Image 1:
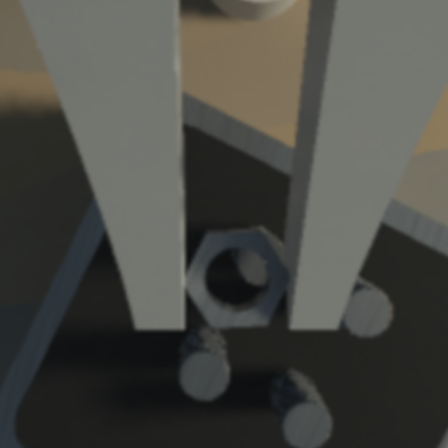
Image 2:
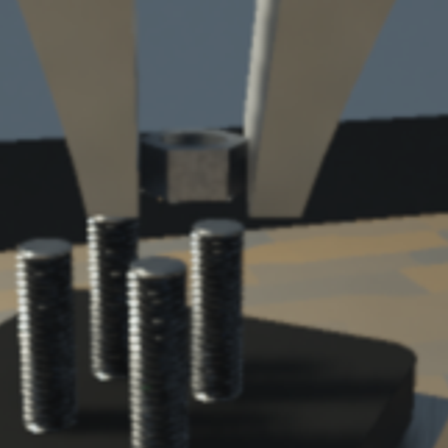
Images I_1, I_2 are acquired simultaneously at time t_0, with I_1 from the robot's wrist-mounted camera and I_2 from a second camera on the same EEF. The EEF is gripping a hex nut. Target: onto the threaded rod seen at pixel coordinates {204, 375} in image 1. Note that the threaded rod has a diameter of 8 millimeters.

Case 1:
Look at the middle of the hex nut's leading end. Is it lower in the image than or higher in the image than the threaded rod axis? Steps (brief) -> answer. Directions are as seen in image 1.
Leading end at (235, 274), threaded rod at (204, 375)
Gap along the axis ≈ 9.9 mm
Pushed straight on, it lands at (232, 268)
Its miss has a component of 107.7 px up in the image
Scale that way ≈ 6.49 px/mm
Offset = 107.7 / 6.49 = 16.6 mm
Answer: higher
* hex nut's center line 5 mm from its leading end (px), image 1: (236, 278)
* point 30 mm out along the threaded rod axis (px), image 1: (205, 424)
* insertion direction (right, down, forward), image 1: [0.00, -0.13, 0.99]
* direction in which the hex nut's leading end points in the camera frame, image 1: [0.00, -0.13, 0.99]
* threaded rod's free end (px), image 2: (218, 226)
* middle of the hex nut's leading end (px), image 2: (193, 189)
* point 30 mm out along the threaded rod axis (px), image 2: (220, 23)
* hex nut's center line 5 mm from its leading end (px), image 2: (193, 152)
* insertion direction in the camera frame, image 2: [0.00, 0.97, 0.25]
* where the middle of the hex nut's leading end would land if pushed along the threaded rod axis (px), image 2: (192, 261)
